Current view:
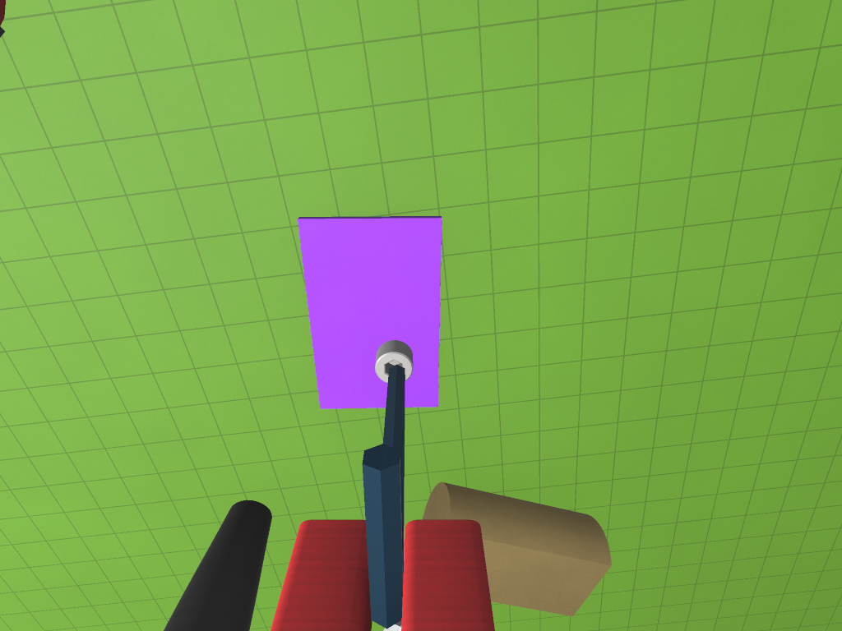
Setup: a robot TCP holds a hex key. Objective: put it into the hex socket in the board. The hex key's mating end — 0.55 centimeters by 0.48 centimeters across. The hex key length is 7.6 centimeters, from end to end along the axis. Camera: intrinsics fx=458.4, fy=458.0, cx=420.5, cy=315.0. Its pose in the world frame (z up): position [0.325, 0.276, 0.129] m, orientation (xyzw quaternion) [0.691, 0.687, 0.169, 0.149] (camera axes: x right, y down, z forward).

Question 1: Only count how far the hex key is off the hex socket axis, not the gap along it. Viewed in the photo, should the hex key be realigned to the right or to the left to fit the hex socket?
Left
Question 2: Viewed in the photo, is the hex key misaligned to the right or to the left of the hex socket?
Right
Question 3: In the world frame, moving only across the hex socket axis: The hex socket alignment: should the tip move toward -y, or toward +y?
-y
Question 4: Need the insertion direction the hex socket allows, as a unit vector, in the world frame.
[0.00, 0.00, -1.00]
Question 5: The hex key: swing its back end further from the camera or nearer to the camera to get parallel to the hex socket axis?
Further
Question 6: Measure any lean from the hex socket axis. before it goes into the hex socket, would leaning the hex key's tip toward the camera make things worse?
no
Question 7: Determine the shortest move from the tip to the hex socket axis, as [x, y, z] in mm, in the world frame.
[0.2, -1.0, 0.0]
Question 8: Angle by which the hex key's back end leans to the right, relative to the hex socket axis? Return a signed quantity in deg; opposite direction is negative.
0
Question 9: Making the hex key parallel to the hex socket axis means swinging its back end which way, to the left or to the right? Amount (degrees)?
0°
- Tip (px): [397, 372]
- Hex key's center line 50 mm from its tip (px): [391, 488]
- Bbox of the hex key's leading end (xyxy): [389, 364, 405, 379]
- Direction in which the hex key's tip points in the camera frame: [-0.03, -0.35, 0.94]
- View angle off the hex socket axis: 33°
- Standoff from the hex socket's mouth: 1.9 mm
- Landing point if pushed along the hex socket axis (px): [397, 368]
